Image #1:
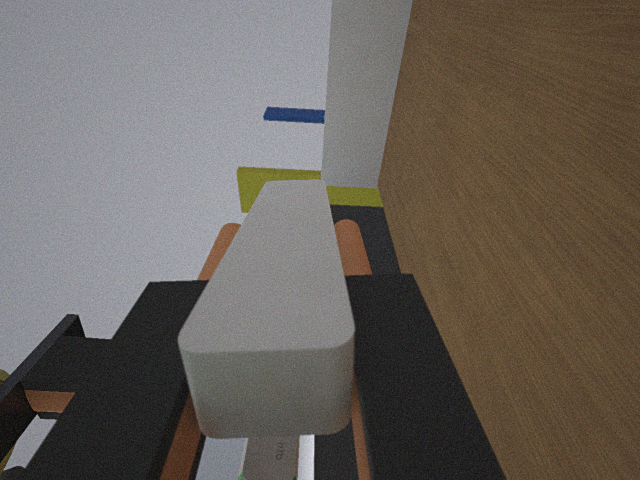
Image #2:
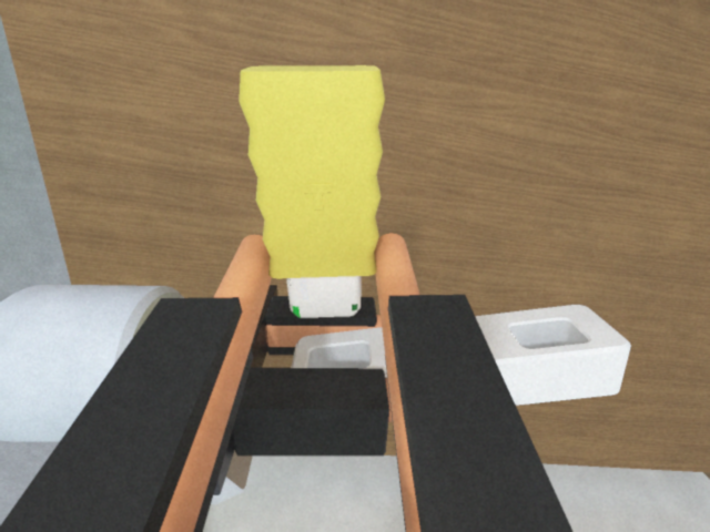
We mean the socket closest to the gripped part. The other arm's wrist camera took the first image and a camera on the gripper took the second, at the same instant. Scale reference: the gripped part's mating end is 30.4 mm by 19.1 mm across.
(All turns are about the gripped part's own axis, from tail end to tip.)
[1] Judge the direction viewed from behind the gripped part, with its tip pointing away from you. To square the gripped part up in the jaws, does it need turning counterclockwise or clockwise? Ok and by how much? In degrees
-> 2 deg clockwise
